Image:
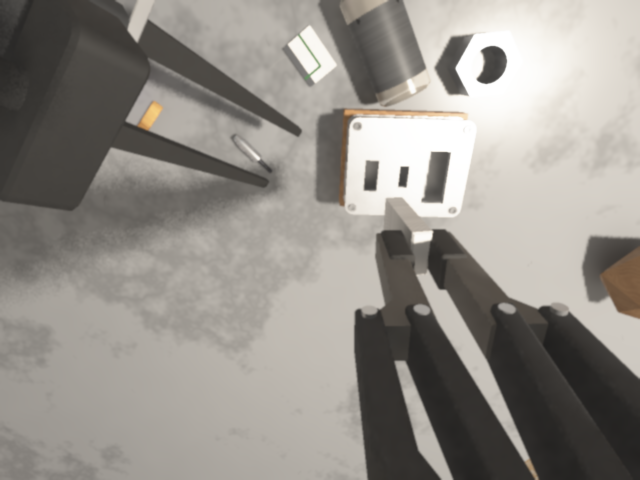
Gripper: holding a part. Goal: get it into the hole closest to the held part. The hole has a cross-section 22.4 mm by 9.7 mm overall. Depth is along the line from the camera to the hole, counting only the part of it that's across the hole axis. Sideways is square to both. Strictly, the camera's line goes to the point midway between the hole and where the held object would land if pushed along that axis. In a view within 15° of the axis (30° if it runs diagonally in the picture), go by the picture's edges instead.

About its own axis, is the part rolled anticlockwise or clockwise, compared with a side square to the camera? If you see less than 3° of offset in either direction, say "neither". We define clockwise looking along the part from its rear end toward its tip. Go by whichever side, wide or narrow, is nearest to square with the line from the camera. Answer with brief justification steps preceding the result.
Across its tip, its midline runs from x=385, y=216 to x=398, y=215
Square to the camera, that would run from x=386, y=219 to x=397, y=212
So it's rolled about 36° clockwise
So: Clockwise
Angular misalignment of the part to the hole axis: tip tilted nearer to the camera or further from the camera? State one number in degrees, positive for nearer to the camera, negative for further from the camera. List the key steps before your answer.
If it were straight, the part would be seen about 23° from end-on
It's seen about 30° from end-on
Its rear end leans 30 - 23 = 7° further from the camera, so its tip points nearer to the camera
So: 7
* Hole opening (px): x=371, y=176
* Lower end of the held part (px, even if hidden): x=391, y=215
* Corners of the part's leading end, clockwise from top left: x=386, y=198, x=399, y=197, x=396, y=232, x=384, y=233
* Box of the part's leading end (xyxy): [384, 197, 399, 233]
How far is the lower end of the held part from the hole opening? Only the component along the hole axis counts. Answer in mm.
Can't tell exactly from this far: probably 55 to 83 mm. A closer look would help.
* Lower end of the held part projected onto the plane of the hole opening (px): x=372, y=176
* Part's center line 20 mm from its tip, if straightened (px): x=399, y=230
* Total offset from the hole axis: 1.2 mm
